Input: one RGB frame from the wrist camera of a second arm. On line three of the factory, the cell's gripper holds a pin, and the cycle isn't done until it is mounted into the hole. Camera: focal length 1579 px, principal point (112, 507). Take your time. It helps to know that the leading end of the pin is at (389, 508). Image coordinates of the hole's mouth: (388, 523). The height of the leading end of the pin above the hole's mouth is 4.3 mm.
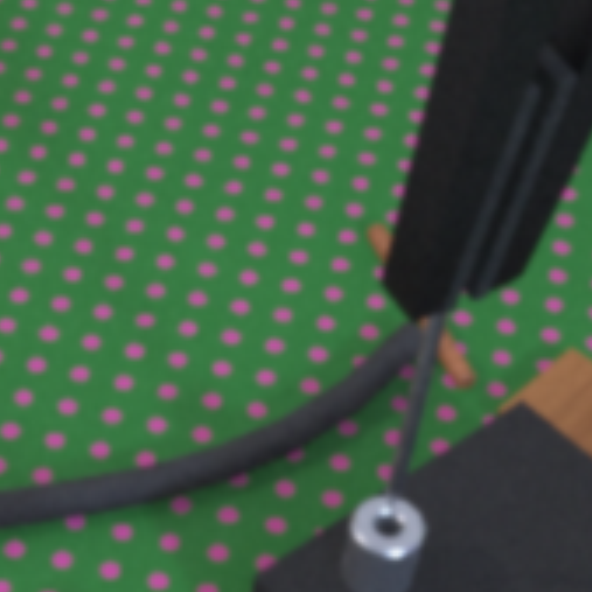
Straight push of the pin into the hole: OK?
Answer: Yes. It's lined up and straight, so slide it straight in.
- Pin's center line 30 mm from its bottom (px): (425, 366)
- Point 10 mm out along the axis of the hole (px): (399, 481)
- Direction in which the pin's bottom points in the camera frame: [-0.01, 0.61, 0.79]
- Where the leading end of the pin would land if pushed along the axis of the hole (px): (385, 525)
